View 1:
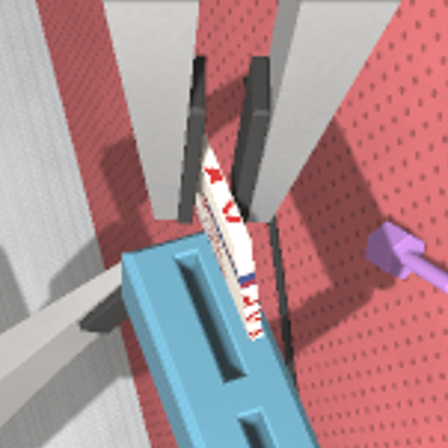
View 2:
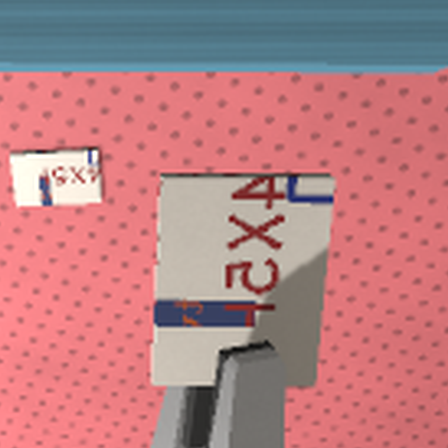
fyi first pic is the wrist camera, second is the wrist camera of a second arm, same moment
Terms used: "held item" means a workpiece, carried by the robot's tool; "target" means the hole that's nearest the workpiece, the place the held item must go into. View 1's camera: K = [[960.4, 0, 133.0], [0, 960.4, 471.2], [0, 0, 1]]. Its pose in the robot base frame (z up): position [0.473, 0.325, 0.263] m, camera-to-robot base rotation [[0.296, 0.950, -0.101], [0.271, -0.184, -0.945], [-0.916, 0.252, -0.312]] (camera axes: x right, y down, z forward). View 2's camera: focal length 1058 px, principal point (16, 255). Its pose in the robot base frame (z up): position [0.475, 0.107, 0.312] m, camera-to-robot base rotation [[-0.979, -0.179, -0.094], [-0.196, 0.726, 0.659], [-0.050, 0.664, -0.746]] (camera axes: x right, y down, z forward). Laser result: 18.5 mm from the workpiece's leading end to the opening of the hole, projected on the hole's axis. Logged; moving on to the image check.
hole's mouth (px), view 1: (210, 314)
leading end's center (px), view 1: (229, 274)
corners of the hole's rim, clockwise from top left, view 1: (176, 257), (196, 251), (246, 373), (225, 380)
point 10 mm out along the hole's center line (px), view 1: (215, 286)
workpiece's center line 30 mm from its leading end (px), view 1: (210, 170)
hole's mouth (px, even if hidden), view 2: (285, 48)
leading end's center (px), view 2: (246, 175)
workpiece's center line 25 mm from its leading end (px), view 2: (235, 340)
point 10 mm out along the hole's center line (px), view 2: (276, 119)
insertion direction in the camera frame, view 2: [0.00, -0.87, -0.49]
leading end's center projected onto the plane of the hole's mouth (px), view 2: (261, 46)
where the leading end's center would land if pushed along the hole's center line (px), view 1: (219, 327)
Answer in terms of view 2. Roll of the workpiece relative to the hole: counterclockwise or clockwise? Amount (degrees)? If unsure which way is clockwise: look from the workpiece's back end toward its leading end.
0°
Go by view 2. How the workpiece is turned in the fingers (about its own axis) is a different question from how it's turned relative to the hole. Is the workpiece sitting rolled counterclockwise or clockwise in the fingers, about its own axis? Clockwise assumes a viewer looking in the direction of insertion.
counterclockwise
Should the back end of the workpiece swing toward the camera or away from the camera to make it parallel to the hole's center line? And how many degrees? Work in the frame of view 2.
away, 11°
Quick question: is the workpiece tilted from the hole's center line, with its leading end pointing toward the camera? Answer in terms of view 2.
no
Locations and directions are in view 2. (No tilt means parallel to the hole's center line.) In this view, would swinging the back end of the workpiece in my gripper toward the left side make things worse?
No
